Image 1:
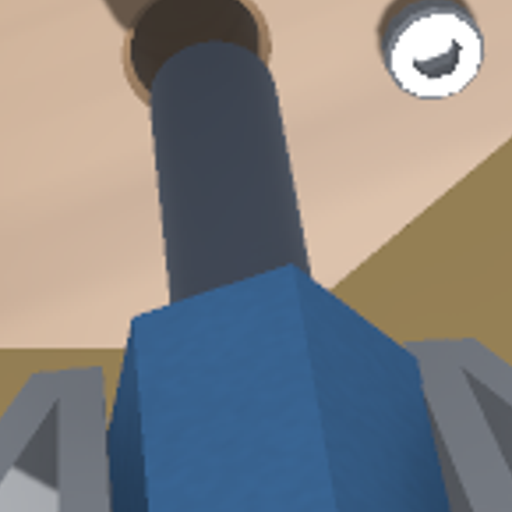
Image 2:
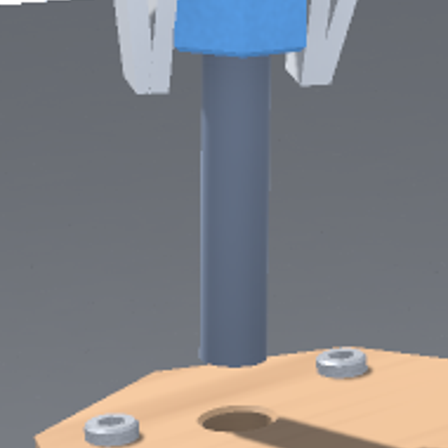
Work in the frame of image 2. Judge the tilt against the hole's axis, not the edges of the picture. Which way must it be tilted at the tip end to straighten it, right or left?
right
